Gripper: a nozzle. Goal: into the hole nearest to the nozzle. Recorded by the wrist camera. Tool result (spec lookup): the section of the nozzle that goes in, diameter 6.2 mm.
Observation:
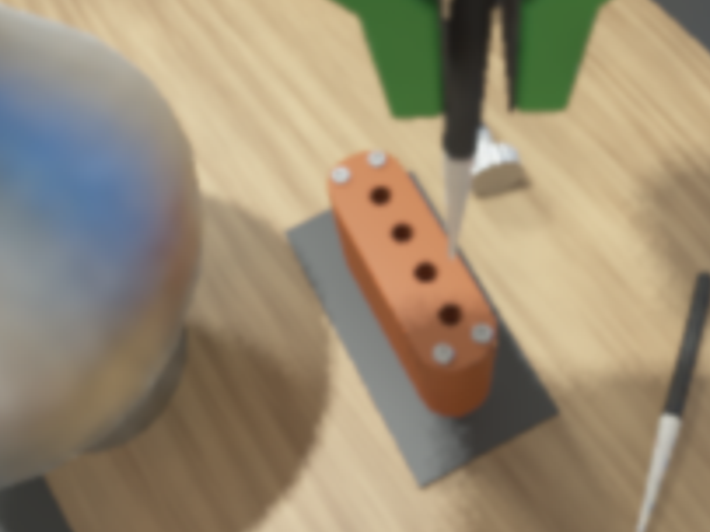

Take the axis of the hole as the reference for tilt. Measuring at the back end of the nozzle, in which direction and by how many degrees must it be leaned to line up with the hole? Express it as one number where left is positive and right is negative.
+2°

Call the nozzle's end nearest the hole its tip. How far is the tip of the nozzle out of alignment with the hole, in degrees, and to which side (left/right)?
2 degrees, left

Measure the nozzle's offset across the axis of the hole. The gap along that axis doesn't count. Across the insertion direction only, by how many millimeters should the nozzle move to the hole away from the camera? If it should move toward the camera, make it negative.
+2.8 mm

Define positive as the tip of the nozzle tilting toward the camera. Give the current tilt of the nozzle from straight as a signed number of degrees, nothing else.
2
